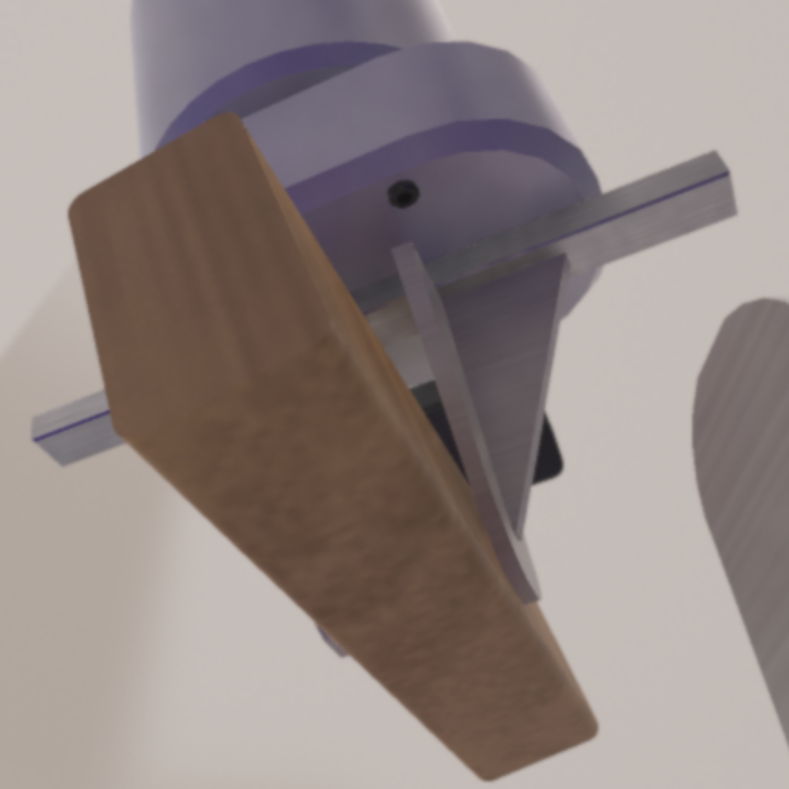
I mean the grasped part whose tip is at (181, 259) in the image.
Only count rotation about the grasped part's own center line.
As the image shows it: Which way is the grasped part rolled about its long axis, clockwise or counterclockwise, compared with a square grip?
Counterclockwise
